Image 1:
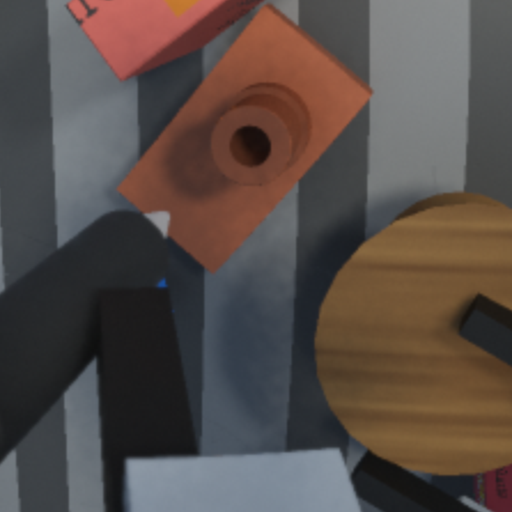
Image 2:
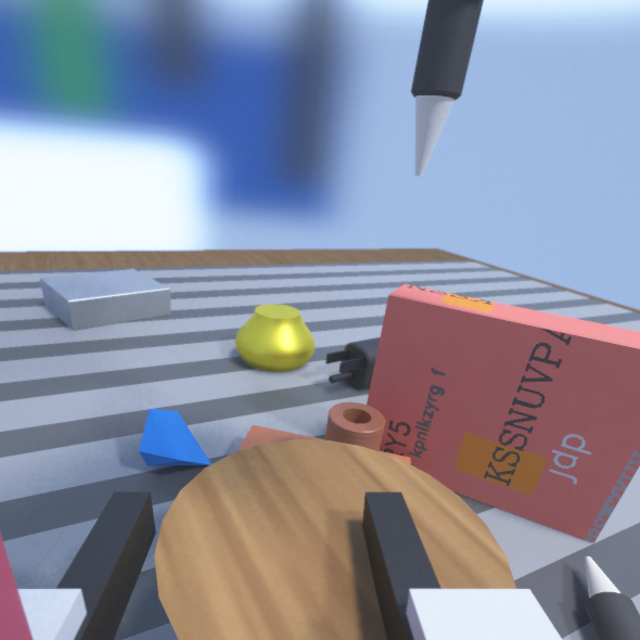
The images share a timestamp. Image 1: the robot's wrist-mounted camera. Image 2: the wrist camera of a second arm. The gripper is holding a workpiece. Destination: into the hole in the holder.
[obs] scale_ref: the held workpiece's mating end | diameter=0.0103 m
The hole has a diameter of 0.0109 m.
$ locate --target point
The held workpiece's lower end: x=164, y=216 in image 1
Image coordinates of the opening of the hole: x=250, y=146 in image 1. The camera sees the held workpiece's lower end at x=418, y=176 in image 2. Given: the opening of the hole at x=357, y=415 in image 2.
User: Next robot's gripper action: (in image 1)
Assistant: Shift the workpiece 5.1 mm toward the bottom of the picture. Then push it straight in.
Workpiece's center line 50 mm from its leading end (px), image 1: x=43, y=330
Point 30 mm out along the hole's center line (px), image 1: x=226, y=173
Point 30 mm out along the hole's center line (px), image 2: x=371, y=341
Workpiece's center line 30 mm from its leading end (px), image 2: x=445, y=47
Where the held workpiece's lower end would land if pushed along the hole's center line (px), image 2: x=368, y=414
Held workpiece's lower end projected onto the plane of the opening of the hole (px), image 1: x=251, y=126
